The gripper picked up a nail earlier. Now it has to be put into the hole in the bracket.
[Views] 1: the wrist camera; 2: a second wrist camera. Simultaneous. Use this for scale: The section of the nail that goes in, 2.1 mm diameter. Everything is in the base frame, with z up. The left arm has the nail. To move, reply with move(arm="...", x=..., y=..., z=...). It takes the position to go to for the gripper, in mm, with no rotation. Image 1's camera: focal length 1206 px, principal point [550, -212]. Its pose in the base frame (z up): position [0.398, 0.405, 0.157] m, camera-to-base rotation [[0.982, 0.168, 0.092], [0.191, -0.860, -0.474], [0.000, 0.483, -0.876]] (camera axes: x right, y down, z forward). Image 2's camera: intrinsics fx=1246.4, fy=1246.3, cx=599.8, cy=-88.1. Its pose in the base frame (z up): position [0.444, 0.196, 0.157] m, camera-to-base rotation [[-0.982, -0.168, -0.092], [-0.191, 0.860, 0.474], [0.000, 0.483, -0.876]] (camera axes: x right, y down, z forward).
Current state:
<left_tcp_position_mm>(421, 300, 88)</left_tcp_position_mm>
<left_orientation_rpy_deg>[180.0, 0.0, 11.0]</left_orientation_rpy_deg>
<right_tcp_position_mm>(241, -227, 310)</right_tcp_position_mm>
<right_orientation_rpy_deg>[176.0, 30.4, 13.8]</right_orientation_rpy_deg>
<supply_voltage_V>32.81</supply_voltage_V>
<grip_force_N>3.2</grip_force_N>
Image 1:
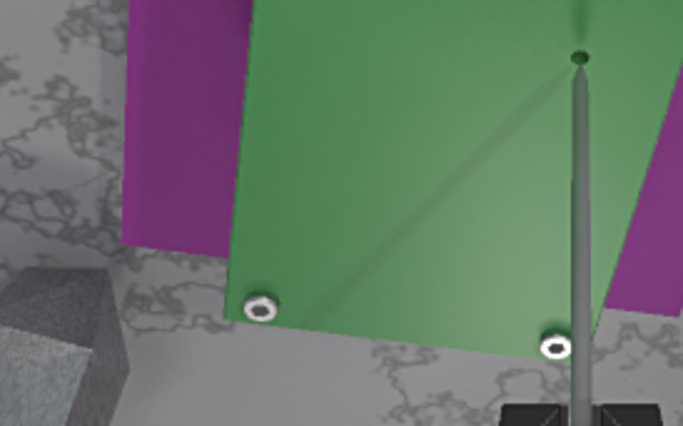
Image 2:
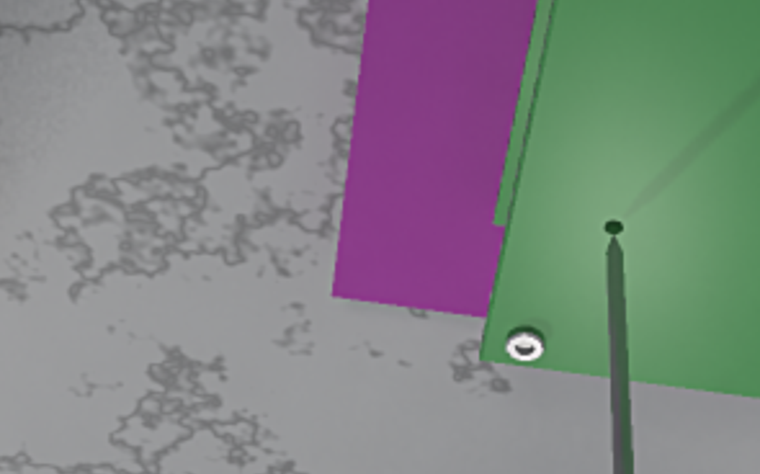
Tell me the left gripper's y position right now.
300
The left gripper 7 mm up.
move(arm="left", x=421, y=300, z=95)
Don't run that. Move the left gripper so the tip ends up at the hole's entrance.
move(arm="left", x=421, y=300, z=87)
